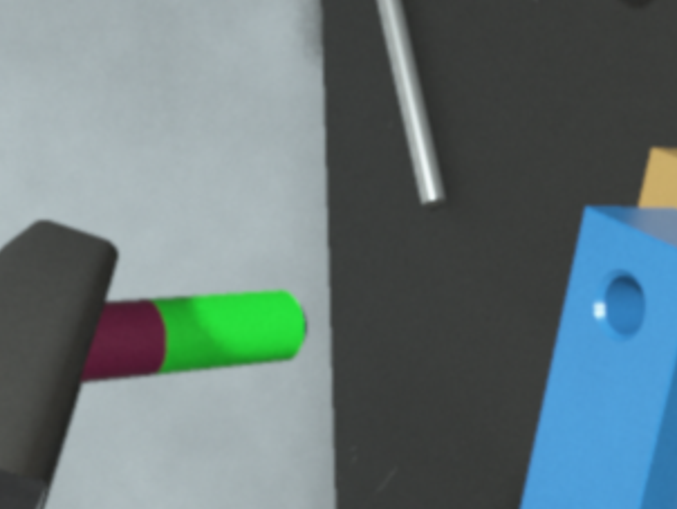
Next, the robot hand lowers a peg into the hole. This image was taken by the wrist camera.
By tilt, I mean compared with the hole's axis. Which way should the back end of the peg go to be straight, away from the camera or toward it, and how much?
Away from the camera, 4 degrees.

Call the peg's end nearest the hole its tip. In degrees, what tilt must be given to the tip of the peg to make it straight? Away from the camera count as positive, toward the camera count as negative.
-4°

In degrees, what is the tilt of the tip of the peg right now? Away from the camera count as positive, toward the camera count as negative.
+4°
